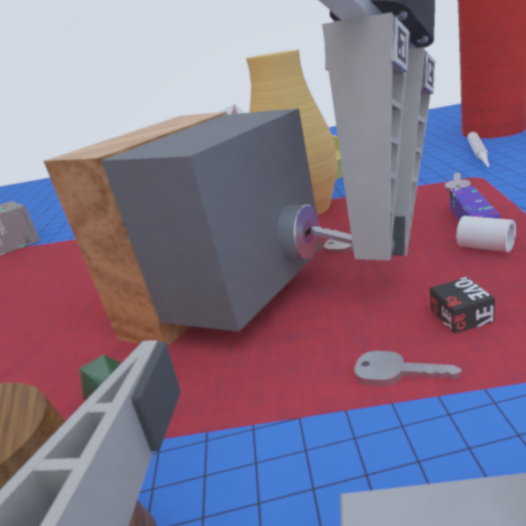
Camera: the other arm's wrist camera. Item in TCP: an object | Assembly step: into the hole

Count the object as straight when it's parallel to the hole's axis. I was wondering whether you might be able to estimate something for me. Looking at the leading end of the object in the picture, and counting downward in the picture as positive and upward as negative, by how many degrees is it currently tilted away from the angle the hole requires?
-12°
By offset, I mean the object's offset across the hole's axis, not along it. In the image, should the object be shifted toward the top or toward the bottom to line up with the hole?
Toward the bottom
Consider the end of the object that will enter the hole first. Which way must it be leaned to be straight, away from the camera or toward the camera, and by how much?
Away from the camera, 10°
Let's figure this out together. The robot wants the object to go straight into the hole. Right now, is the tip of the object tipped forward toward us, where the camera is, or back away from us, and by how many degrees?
Forward toward us, 10 degrees.
